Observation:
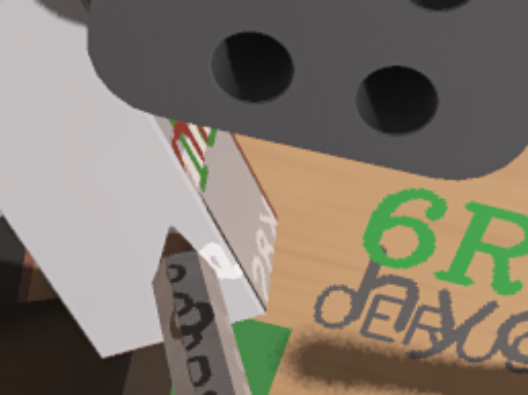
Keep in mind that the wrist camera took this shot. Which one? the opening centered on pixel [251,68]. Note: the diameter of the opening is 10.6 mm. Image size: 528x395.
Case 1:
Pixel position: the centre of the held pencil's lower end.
(171, 228)
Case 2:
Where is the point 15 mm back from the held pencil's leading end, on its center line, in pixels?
(189, 301)
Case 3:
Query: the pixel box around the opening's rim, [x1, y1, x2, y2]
[210, 32, 292, 102]
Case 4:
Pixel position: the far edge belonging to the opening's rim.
(244, 102)
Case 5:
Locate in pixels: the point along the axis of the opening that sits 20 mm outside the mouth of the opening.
(235, 158)
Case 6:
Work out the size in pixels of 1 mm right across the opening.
7.8
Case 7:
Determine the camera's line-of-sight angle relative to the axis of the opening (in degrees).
32°
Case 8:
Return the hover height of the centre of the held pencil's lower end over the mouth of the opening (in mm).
23.2 mm
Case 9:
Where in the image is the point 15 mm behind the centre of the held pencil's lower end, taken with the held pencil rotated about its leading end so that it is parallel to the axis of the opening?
(152, 314)
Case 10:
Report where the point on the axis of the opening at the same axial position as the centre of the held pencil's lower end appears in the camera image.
(232, 174)
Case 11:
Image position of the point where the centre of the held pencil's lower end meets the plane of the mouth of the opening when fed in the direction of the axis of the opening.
(196, 119)
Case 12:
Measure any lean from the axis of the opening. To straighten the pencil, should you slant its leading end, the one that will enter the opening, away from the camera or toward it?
toward
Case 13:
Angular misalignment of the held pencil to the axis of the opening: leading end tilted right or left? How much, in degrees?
Left, 14°
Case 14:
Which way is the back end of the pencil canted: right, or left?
It's canted right.
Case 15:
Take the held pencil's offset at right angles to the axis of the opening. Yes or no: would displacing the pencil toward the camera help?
Yes
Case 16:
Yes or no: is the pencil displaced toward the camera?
No
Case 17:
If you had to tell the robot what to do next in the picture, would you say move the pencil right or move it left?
I'd say move it right.
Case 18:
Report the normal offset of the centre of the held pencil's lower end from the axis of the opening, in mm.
11.1 mm
